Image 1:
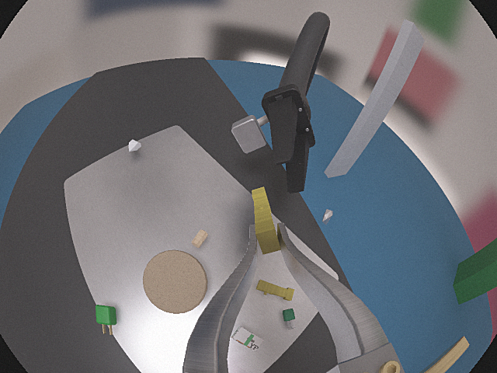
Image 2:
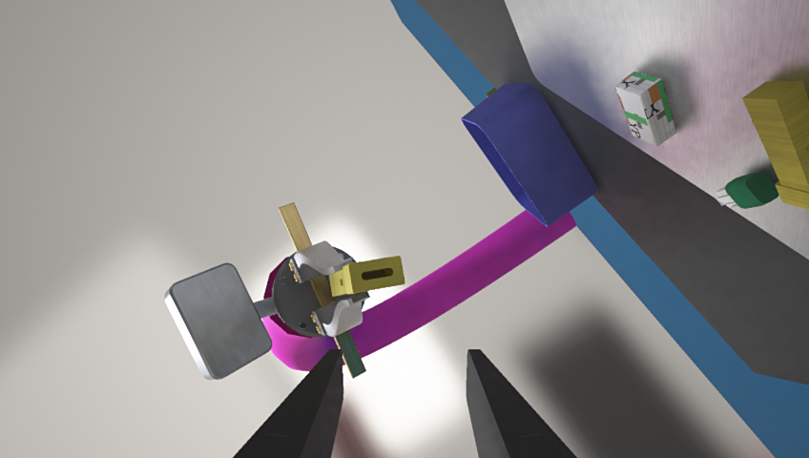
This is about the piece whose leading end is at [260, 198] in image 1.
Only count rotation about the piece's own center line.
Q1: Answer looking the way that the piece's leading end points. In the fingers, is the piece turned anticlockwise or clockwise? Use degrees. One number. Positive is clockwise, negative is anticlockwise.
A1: -14
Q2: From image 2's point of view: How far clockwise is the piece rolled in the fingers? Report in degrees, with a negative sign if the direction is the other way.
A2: 14
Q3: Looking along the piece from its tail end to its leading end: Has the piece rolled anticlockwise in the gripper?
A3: Yes
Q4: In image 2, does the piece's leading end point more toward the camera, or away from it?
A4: Toward
